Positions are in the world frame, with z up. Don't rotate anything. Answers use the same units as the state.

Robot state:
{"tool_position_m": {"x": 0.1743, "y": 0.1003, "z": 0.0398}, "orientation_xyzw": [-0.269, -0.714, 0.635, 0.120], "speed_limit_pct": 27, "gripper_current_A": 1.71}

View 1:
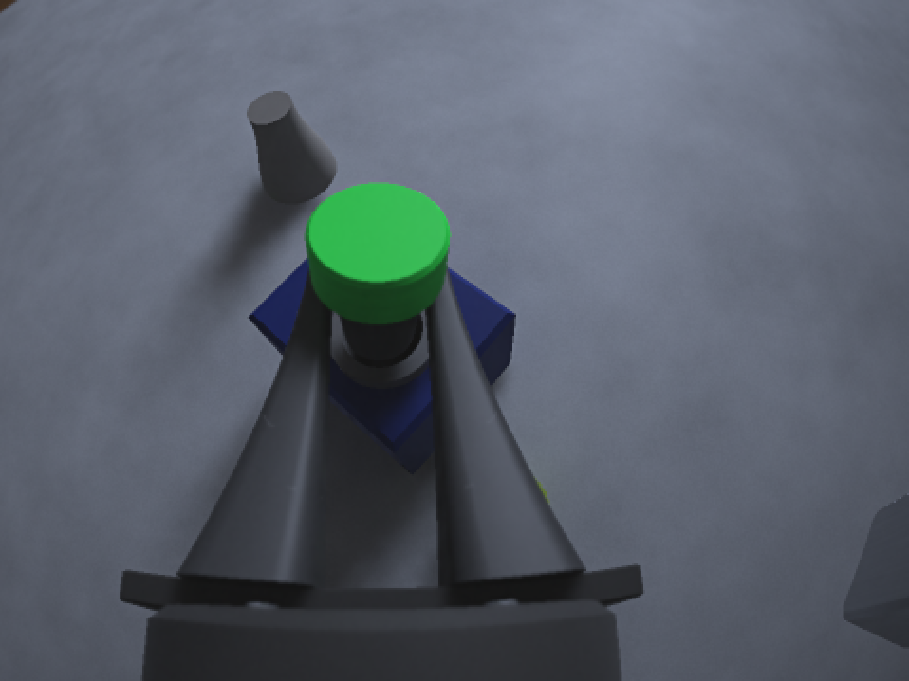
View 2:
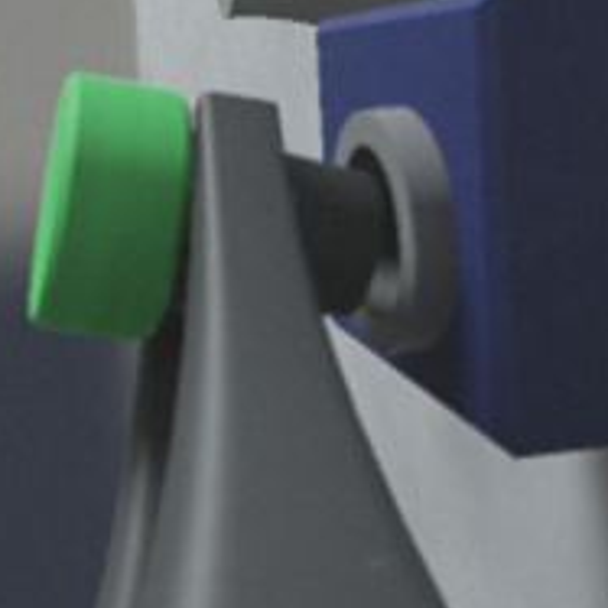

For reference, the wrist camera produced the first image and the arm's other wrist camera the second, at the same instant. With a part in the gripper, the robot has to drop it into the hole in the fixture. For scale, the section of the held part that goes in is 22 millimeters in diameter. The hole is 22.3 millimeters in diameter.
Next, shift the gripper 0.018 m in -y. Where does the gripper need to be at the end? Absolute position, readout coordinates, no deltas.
{"x": 0.1743, "y": 0.0823, "z": 0.0398}
